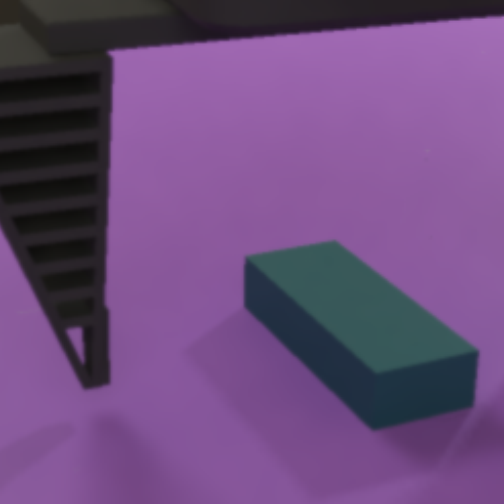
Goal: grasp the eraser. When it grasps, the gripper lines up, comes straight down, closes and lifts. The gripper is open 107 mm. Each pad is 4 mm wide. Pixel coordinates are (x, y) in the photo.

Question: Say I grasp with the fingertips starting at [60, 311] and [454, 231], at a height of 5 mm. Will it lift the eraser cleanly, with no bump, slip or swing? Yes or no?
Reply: No
